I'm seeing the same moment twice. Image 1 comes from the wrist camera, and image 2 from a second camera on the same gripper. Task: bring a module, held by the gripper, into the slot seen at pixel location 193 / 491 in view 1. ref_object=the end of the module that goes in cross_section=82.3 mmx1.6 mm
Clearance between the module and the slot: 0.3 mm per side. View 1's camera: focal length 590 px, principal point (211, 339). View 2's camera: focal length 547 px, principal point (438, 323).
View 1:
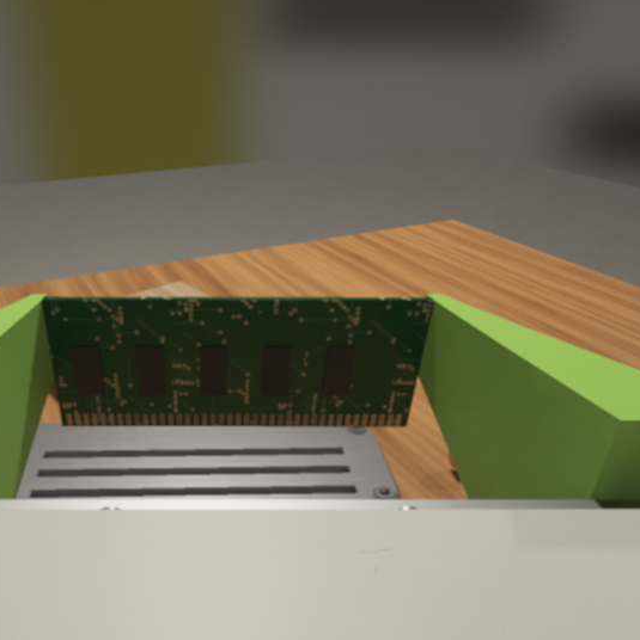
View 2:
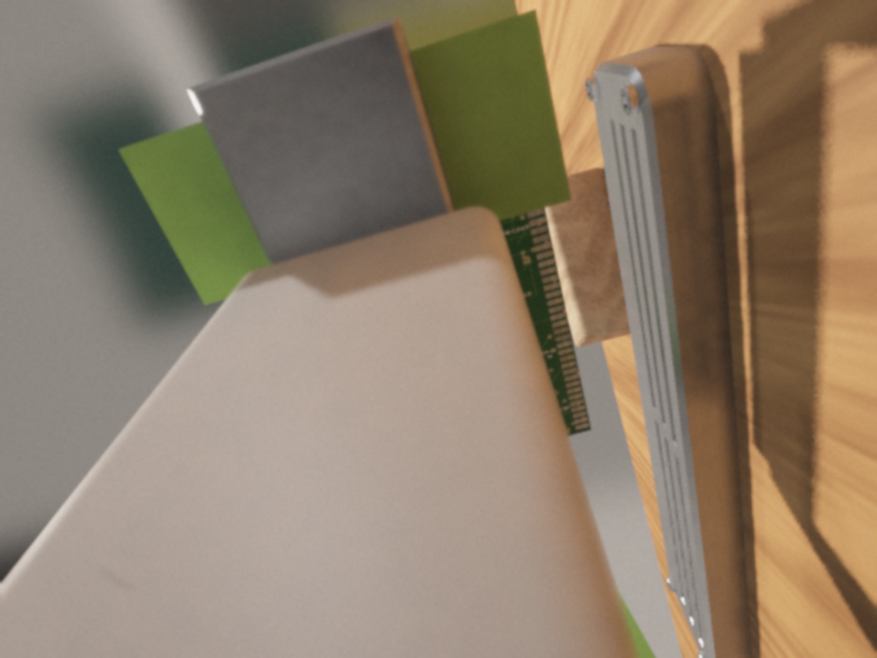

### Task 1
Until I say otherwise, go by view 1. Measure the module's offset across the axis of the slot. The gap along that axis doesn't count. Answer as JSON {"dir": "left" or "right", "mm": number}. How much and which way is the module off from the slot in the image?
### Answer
{"dir": "right", "mm": 10}

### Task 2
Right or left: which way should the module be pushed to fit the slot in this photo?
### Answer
It should be pushed to the left.

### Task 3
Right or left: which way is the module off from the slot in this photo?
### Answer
It's off to the right.

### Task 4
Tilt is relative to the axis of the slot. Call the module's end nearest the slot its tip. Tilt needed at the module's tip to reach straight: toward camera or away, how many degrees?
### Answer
Toward, 3°

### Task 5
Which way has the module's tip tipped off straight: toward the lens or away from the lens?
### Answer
Away from the lens, by 3°.

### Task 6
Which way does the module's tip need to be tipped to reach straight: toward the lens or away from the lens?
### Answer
Toward the lens, by 3°.

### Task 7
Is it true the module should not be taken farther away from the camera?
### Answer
Yes
